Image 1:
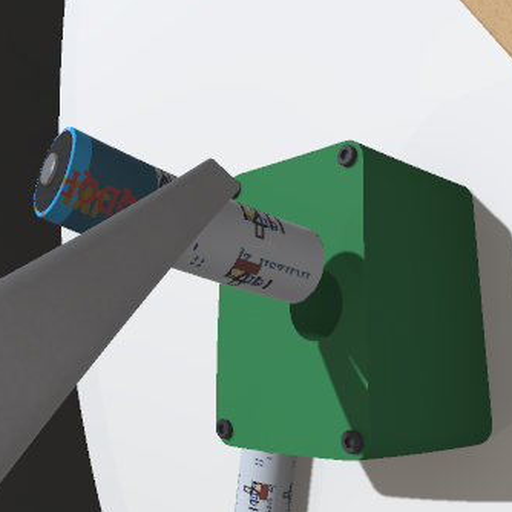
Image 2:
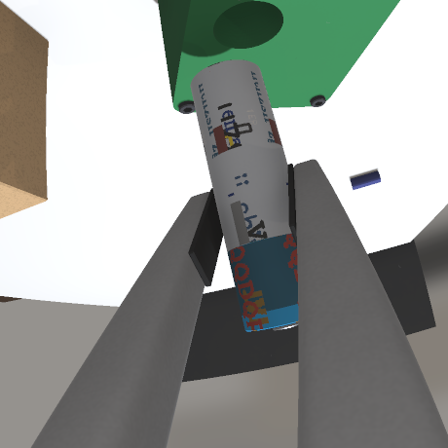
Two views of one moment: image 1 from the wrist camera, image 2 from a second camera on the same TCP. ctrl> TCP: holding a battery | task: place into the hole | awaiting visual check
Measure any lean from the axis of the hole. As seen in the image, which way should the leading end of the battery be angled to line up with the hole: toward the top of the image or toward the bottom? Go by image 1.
top
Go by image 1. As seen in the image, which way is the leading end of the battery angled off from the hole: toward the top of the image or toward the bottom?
bottom
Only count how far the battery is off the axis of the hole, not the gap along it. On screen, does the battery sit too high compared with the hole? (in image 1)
Yes
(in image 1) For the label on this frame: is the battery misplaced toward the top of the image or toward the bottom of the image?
Top
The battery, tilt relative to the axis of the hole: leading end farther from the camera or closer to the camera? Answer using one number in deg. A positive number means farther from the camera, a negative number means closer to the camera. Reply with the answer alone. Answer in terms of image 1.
-4
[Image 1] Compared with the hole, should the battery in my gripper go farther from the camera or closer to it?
It should go farther from the camera.
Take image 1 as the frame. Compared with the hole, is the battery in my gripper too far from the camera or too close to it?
It's too close to the camera.
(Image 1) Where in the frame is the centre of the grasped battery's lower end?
x=299, y=265
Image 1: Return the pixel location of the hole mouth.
x=315, y=304
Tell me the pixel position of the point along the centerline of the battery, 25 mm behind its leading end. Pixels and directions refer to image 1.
x=220, y=239
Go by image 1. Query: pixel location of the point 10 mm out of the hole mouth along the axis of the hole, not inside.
x=288, y=300
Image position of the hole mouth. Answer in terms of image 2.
x=248, y=26
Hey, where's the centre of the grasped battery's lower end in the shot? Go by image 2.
x=225, y=78
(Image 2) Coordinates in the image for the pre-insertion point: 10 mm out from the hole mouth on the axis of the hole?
x=256, y=51
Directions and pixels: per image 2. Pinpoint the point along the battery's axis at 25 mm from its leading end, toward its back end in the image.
x=245, y=157
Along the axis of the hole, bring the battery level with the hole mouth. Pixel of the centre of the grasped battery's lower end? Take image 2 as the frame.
x=217, y=44
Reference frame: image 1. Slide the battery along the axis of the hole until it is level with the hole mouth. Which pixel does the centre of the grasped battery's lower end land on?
x=335, y=274
